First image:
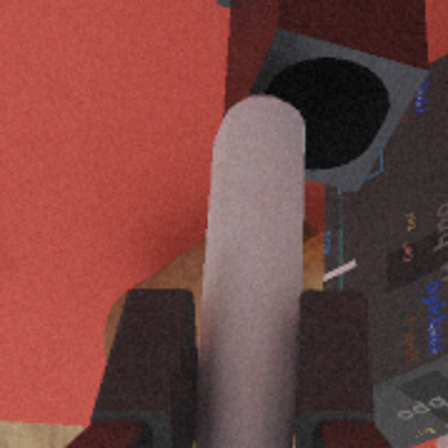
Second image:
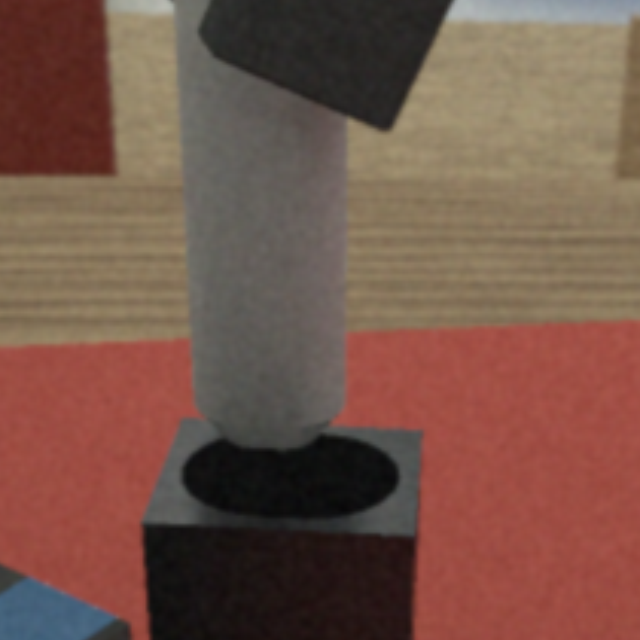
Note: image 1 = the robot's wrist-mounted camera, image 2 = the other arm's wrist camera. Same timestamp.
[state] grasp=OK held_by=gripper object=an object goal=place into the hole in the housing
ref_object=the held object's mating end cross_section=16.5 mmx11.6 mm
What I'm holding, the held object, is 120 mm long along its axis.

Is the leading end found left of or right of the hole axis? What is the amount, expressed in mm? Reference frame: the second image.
2.2 mm left
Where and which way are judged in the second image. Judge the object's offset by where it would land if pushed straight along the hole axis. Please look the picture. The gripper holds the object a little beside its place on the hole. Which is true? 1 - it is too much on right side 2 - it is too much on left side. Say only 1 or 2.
2
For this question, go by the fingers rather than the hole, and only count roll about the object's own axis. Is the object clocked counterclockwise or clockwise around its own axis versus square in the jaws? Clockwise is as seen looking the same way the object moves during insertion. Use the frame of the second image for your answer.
clockwise
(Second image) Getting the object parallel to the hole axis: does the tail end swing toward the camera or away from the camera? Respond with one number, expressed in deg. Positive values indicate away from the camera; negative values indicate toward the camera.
0
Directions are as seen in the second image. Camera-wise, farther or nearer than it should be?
Farther
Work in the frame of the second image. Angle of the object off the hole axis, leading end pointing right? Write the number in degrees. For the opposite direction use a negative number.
0
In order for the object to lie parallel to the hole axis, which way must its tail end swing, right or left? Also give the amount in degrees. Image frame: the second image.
0 deg
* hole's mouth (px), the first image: [320, 116]
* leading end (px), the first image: [259, 118]
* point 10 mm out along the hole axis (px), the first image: [320, 167]
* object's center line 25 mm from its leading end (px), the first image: [253, 252]
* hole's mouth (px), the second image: [291, 472]
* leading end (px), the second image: [270, 433]
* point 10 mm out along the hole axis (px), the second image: [290, 388]
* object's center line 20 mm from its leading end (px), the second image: [267, 263]
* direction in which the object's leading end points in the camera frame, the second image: [-0.05, 0.87, 0.49]
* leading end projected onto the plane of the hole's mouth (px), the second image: [270, 434]
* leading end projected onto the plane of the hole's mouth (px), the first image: [259, 117]
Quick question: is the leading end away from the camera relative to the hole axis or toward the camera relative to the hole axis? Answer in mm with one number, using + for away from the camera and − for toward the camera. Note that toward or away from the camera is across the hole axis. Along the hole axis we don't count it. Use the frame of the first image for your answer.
0.5
